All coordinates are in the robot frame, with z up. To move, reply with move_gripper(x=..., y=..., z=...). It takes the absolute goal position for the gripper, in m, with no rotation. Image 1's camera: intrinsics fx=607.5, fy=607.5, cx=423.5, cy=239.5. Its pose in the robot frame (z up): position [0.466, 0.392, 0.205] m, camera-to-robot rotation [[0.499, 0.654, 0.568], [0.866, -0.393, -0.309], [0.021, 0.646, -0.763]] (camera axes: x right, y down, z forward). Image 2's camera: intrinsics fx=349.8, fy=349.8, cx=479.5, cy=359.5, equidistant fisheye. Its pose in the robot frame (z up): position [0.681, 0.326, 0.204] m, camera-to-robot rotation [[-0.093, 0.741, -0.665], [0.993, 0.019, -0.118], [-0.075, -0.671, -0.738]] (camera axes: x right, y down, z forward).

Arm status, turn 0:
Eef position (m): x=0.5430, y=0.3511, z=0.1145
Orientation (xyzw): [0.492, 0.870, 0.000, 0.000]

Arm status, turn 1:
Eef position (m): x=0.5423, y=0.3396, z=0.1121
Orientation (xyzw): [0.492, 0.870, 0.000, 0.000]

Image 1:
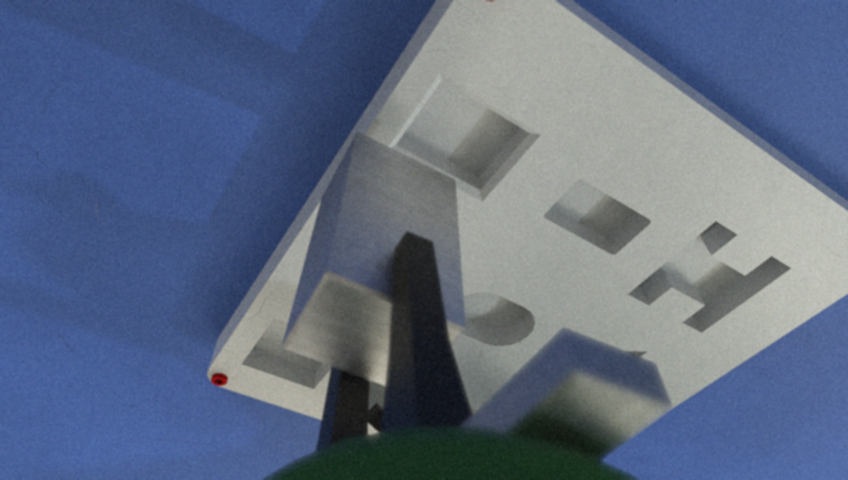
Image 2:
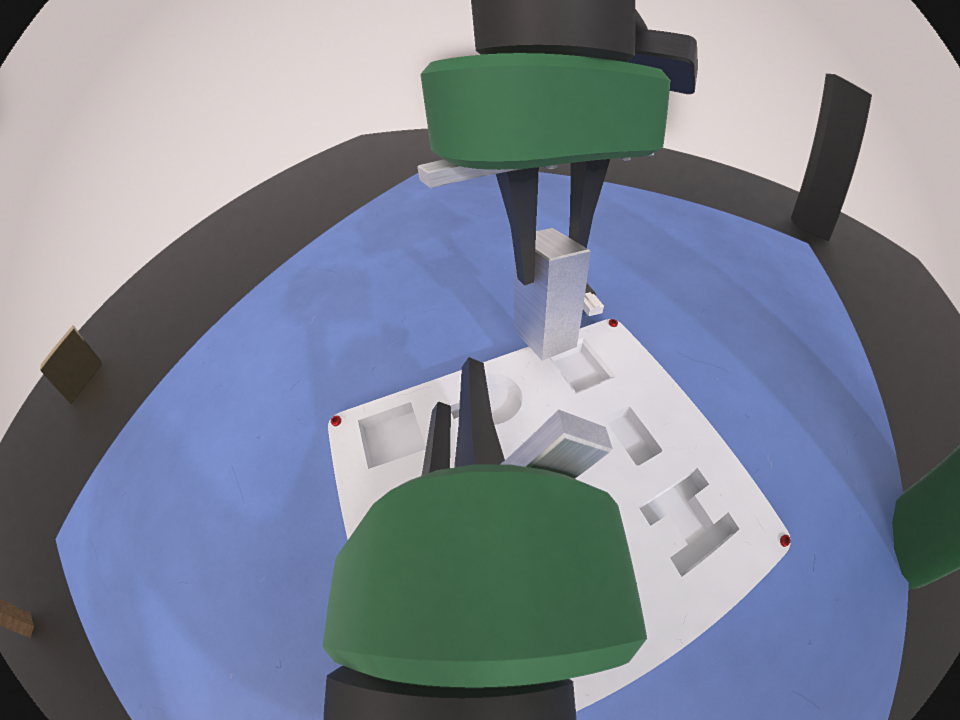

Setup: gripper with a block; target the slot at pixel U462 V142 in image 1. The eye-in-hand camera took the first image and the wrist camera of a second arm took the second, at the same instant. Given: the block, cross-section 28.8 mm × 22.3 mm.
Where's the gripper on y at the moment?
0.3396
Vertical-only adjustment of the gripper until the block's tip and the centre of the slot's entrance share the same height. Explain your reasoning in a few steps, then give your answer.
Now at x=0.5423, y=0.3396, z=0.1121
Move by x=0.0000, y=0.0000, z=-0.0133
x: 0.5423 + 0.0000 = 0.5423
y: 0.3396 + 0.0000 = 0.3396
z: 0.1121 - 0.0133 = 0.0988
=> move_gripper(x=0.5423, y=0.3396, z=0.0988)
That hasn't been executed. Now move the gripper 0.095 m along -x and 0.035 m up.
move_gripper(x=0.4473, y=0.3396, z=0.1471)
